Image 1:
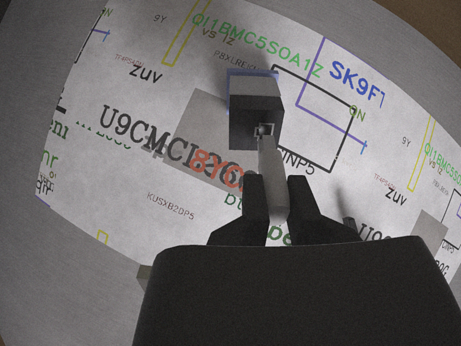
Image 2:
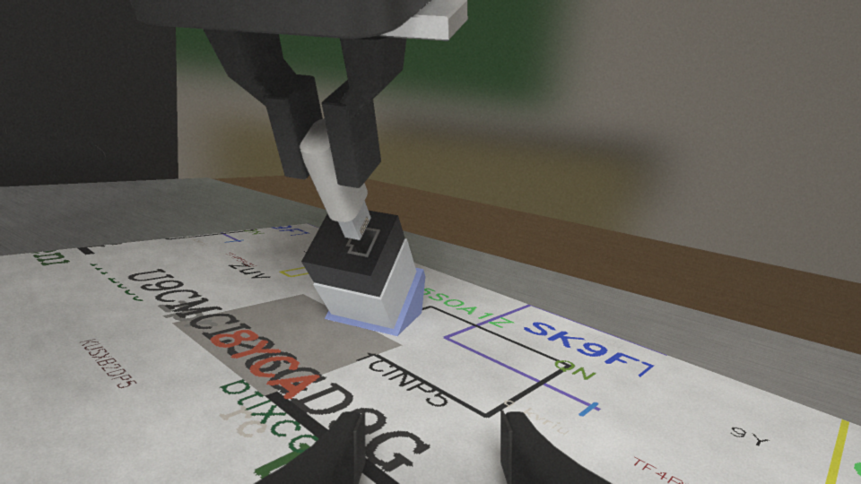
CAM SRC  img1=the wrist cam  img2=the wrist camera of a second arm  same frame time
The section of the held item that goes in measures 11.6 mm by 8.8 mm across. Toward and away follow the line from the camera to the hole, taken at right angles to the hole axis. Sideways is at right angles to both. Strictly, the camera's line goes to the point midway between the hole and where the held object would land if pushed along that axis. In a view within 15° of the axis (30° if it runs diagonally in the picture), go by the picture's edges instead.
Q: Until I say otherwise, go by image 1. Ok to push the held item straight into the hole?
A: Yes. It's lined up and straight, so push it straight in.
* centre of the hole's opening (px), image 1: (265, 132)
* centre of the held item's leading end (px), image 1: (266, 142)
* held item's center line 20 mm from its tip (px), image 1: (270, 167)
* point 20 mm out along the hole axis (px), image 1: (268, 154)
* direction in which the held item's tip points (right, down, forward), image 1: [0.02, -0.75, 0.67]
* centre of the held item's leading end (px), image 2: (358, 227)
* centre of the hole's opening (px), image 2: (364, 241)
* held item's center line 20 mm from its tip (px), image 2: (345, 195)
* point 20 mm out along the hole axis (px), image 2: (351, 211)
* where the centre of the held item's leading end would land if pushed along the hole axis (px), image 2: (363, 241)
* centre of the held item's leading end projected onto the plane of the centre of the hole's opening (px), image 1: (265, 132)
